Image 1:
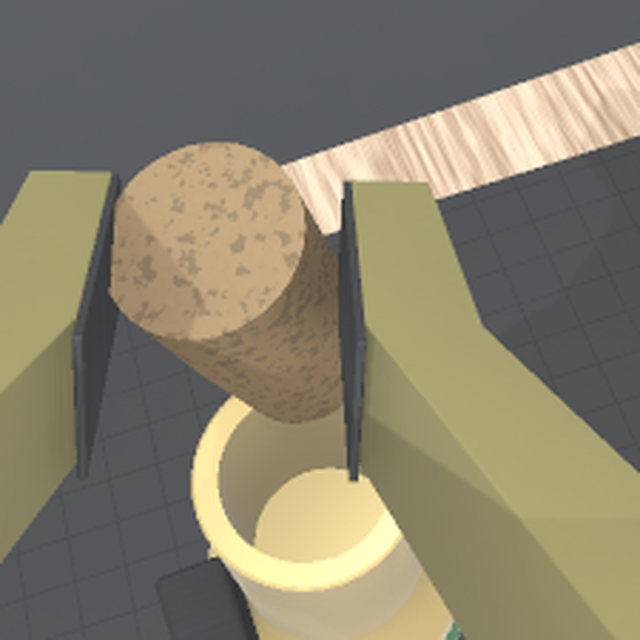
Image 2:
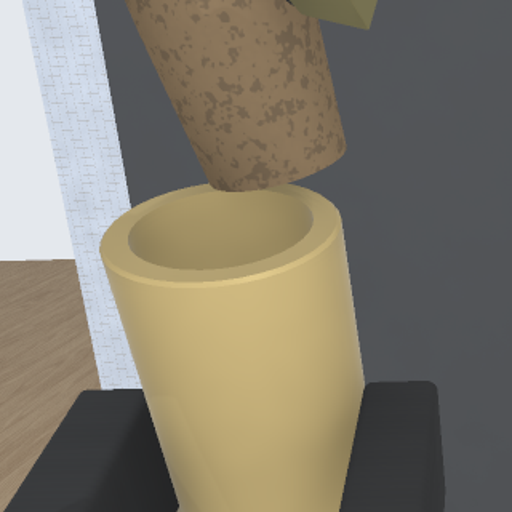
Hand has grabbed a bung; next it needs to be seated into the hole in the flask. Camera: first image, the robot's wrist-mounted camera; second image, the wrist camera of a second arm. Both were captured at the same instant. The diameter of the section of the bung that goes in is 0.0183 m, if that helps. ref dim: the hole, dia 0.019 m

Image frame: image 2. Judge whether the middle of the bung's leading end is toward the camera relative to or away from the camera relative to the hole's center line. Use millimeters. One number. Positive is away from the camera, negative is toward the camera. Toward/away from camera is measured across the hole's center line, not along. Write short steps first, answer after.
Image 2: tip at [278, 163], hole at [221, 226]
Image 1: tip at [301, 353], hole at [305, 475]
Let g be the gap along the axis, d the offset away from image 2's camera, and s the offset to the right in image 2
s ≈ 7.2 mm
In image 2 it looks 5.9 mm out along the axis: 0.91 g + 0.41 d - 0.01 s = 5.9
In image 1 it looks 12.7 mm out along the axis: 0.27 g + 0.93 d + 0.25 s = 12.7
Solving: g = 1.5 mm, d = 11.3 mm
=> 11.3
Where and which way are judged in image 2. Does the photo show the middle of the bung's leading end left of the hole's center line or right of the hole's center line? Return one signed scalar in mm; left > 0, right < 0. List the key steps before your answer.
Tip at [278, 163], hole at [221, 226]
Gap along the axis ≈ 1.6 mm
Pushed straight in, it lands at [280, 177]
Its miss has a component of 67.5 px right
Scale that way ≈ 9.32 px/mm
Offset = 67.5 / 9.32 = 7.2 mm
=> -7.2
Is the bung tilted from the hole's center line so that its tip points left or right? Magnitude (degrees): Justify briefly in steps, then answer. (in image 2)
Tip at [278, 163]
10 mm back along its center line: [247, 73]
If it were straight, that would be at [262, 73]
The difference has a component of 14.3 px left
At about 9.48 px/mm, that's 14.3 / 9.48 = 1.5 mm
Its back end leans asin(1.5 / 10) = 9° that way, so its tip points right
=> Right, 9 deg
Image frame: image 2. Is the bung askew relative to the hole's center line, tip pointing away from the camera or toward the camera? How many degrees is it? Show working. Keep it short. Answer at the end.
If it were straight, the bung would be seen about 69° from end-on
It's seen about 74° from end-on
Its back end leans 74 - 69 = 5° away from the camera, so its tip points toward the camera
=> Toward, 5 deg
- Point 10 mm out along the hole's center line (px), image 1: [296, 450]
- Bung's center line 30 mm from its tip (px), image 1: [213, 252]
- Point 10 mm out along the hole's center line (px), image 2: [200, 132]
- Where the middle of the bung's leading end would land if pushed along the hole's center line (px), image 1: [302, 358]
